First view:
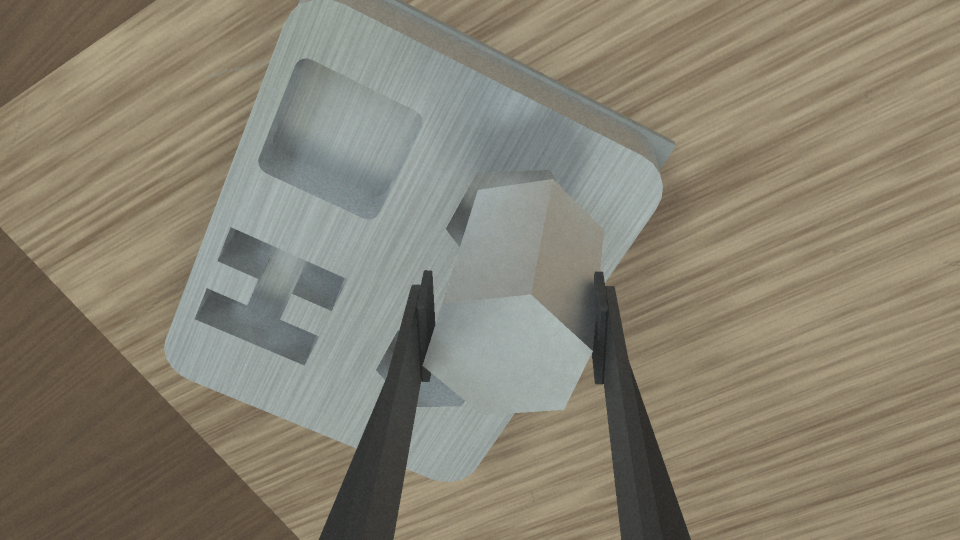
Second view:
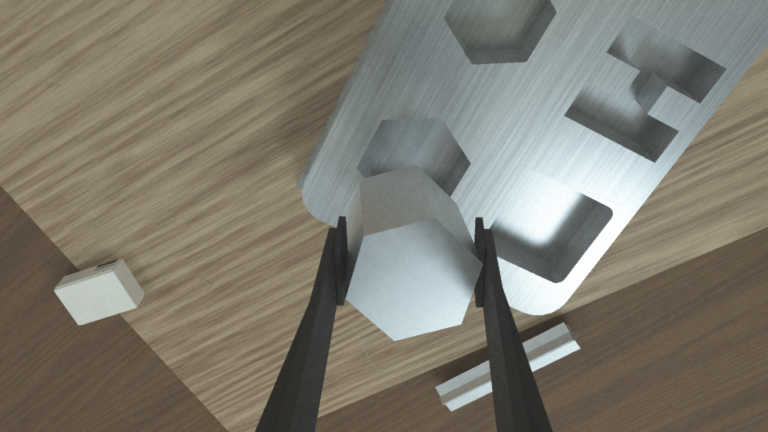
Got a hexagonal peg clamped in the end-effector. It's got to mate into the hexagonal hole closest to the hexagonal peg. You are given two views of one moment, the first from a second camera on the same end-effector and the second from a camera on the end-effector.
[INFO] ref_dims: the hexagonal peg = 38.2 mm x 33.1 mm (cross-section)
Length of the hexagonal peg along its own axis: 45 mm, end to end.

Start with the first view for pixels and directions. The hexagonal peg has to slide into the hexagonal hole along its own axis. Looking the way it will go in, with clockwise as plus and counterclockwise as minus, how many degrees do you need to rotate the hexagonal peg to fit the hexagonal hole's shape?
+11°
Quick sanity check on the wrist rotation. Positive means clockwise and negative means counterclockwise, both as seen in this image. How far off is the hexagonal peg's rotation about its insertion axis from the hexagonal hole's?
-11°
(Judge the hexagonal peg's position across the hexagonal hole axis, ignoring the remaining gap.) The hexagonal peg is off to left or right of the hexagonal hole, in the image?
Right
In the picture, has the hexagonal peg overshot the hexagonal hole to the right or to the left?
It has overshot to the right.
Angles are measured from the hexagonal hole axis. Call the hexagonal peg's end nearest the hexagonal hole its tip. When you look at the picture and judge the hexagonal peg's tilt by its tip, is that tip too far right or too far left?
The tip is too far right.
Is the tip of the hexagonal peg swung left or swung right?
It's swung right.
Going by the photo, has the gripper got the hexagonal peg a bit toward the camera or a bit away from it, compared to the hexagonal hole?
A bit toward the camera, 8.8 mm.
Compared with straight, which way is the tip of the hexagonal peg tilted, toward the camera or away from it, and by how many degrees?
Toward the camera, 6°
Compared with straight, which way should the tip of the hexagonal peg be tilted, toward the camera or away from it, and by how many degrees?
Away from the camera, 6°
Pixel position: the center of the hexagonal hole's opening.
(515, 227)
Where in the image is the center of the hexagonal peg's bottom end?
(530, 239)
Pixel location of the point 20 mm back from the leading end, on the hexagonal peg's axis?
(520, 287)
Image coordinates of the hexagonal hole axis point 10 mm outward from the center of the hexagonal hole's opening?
(514, 244)
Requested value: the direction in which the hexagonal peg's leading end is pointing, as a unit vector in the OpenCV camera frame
[0.17, -0.61, 0.78]
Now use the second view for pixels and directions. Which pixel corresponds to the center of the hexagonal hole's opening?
(413, 165)
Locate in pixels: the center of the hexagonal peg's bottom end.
(400, 218)
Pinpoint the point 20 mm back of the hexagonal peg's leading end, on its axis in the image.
(405, 243)
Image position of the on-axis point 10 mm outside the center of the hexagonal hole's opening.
(413, 177)
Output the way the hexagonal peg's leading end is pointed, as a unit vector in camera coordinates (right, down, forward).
[-0.06, -0.38, 0.92]
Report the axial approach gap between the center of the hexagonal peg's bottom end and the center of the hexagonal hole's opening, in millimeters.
22.7 mm
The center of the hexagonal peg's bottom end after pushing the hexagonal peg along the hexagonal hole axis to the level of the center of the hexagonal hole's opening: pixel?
(401, 188)
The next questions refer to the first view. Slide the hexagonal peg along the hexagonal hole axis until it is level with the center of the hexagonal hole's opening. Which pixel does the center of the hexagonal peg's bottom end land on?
(531, 199)
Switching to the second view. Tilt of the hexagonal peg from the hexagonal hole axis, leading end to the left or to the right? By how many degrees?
Left, 6 degrees
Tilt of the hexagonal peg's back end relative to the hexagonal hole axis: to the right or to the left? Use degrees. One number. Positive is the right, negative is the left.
6
